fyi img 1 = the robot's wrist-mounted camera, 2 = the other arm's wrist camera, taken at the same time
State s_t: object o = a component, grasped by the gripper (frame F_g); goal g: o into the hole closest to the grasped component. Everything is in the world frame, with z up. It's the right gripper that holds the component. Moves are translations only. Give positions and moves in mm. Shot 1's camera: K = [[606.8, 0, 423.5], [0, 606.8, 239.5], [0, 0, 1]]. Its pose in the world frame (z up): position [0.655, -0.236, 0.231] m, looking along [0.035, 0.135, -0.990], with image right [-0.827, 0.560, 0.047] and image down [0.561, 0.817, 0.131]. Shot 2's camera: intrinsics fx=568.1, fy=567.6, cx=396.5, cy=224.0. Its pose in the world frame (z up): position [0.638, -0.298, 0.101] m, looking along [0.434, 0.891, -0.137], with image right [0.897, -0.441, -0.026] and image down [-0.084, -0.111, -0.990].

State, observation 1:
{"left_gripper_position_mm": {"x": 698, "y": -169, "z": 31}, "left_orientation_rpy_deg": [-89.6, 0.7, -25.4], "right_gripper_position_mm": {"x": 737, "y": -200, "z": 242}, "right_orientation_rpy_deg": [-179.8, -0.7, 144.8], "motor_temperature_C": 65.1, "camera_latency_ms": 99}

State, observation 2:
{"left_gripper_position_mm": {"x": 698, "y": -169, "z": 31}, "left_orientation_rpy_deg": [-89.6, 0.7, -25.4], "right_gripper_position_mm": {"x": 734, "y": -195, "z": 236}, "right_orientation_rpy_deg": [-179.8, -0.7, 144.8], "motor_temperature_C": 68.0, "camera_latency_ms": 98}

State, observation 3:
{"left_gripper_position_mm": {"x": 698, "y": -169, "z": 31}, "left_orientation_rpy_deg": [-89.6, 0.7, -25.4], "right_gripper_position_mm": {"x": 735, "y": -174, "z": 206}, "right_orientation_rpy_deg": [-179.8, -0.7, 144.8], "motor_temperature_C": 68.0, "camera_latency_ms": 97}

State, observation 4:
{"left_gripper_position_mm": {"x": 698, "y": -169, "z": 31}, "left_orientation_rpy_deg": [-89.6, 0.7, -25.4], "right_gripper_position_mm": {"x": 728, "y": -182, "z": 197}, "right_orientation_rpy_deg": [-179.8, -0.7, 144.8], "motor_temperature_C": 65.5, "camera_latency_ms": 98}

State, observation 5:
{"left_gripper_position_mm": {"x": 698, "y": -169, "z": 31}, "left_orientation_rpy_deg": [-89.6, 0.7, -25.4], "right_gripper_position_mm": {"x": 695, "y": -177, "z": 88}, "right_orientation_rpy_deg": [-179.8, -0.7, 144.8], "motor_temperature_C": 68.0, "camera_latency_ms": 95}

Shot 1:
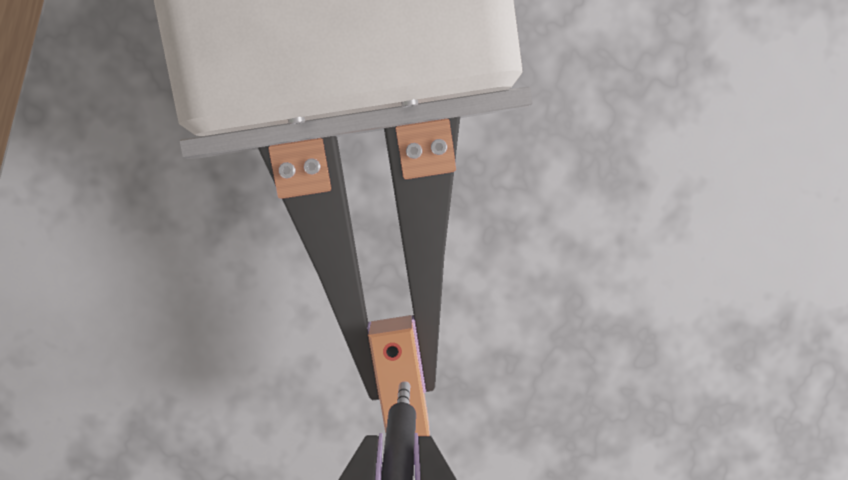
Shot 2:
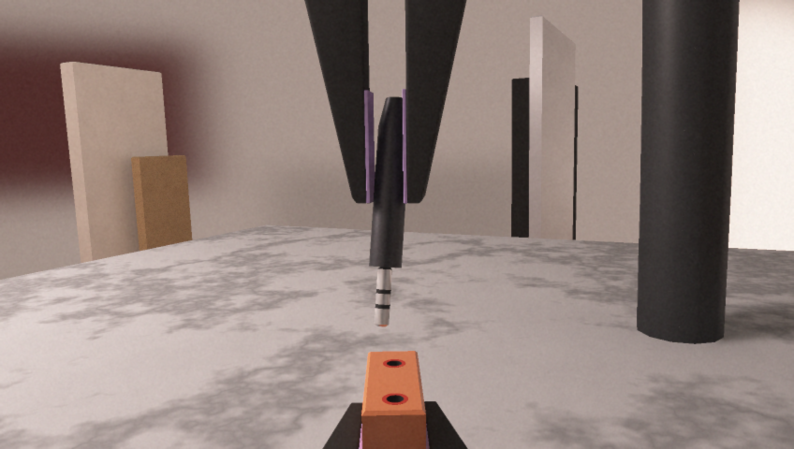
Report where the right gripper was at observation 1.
{"x": 737, "y": -200, "z": 242}

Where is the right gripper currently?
{"x": 695, "y": -177, "z": 88}
